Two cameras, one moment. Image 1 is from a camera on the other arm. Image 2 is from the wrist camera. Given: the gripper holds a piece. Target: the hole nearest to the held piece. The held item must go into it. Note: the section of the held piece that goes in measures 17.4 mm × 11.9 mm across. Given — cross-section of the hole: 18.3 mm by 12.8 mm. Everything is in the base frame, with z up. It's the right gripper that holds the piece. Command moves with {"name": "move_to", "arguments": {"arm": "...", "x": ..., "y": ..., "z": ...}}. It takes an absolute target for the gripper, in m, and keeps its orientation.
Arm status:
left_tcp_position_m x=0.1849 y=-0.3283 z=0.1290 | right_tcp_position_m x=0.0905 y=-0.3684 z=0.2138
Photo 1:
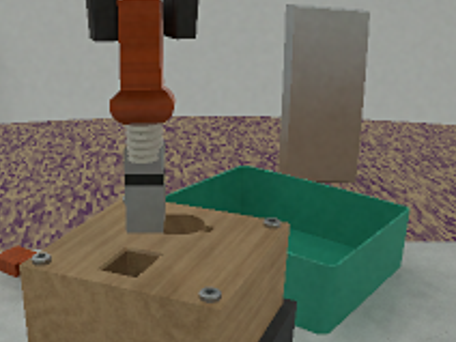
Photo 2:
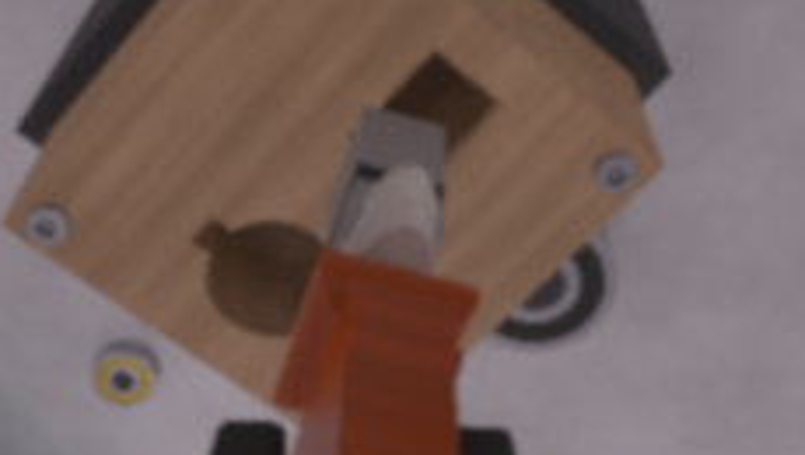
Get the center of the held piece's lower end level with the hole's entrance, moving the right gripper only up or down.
{"name": "move_to", "arguments": {"arm": "right", "x": 0.0905, "y": -0.3684, "z": 0.2023}}
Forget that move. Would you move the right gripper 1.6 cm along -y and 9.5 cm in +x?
{"name": "move_to", "arguments": {"arm": "right", "x": 0.1855, "y": -0.3844, "z": 0.2138}}
